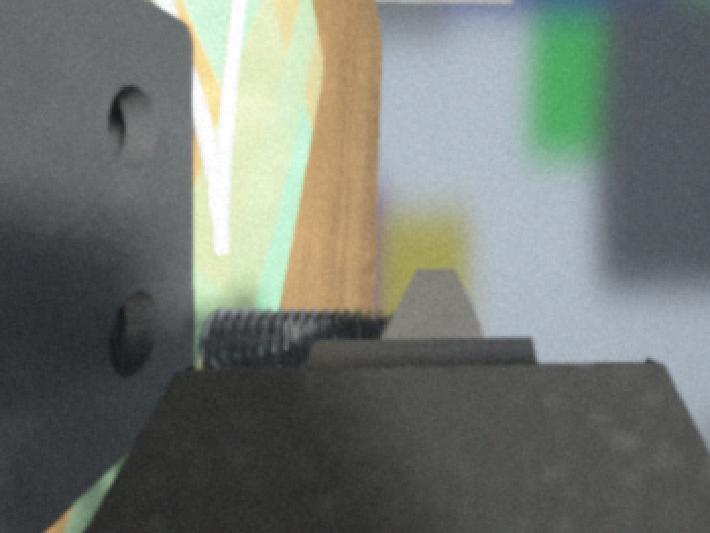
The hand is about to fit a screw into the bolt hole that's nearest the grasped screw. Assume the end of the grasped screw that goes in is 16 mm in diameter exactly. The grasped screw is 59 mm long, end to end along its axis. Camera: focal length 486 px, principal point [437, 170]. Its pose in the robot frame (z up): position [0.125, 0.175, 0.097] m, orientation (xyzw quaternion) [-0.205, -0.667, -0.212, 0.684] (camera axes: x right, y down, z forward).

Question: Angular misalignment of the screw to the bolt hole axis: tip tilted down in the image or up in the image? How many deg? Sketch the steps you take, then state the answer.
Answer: Tip at [211, 343]
20 mm back along its center line: [301, 342]
If it were straight, that would be at [300, 343]
The difference has a component of 0.2 px up in the image
At about 4.69 px/mm, that's 0.2 / 4.69 = 0.0 mm
Its back end leans asin(0.0 / 20) = 0° that way
Answer: 0 deg
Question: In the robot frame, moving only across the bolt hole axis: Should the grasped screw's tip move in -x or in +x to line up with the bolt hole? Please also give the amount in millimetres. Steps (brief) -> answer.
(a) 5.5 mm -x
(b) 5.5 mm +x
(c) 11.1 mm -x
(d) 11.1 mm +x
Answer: Move down in the image ≈ -2.2 mm, along [0.80, 0.60, 0.00]
Move away from the camera ≈ -12.1 mm, along [-0.60, 0.80, 0.00]
x: -2.2 × 0.8 + -12.1 × -0.6 = 5.5 mm
Answer: b
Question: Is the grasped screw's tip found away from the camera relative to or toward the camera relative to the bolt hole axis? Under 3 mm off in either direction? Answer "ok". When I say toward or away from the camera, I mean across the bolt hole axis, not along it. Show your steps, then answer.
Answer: Tip at [211, 343], bolt hole at [135, 333]
Gap along the axis ≈ 10.5 mm
Pushed straight in, it lands at [164, 343]
Its miss has a component of 30.4 px away from the camera
Scale that way ≈ 2.5 px/mm
Offset = 30.4 / 2.5 = 12.2 mm
Answer: away
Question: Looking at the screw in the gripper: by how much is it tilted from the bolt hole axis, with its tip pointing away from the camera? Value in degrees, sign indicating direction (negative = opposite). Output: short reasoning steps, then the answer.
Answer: If it were straight, the screw would be seen about 68° from end-on
It's seen about 71° from end-on
Its back end leans 71 - 68 = 3° away from the camera, so its tip points toward the camera
Answer: -3
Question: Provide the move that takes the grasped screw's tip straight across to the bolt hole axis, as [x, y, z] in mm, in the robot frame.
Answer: [5.5, -11.0, 0.0]
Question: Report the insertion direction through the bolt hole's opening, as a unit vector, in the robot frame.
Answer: [0.00, 0.00, -1.00]
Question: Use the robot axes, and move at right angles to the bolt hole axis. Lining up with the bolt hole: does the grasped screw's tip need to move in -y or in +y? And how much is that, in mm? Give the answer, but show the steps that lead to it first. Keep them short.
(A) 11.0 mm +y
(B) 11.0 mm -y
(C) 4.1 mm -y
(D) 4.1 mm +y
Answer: Move down in the image ≈ -2.2 mm, along [0.80, 0.60, 0.00]
Move away from the camera ≈ -12.1 mm, along [-0.60, 0.80, 0.00]
y: -2.2 × 0.6 + -12.1 × 0.8 = -11.0 mm
Answer: B
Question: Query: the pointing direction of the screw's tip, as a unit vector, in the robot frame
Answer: [0.03, -0.04, -1.00]
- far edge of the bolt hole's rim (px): [157, 333]
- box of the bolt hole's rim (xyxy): [109, 291, 158, 378]
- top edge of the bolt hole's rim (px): [143, 291]
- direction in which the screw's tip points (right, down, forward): [-1.00, -0.02, -0.07]
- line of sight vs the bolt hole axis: 61 deg
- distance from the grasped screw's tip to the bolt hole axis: 12.3 mm
